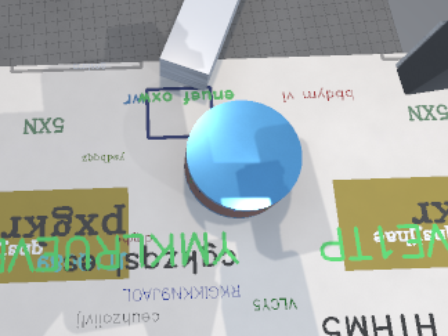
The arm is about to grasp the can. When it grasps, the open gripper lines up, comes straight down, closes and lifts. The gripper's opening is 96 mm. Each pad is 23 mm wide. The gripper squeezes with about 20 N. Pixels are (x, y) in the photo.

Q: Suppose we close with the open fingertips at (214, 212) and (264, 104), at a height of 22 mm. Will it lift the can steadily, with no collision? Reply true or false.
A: true
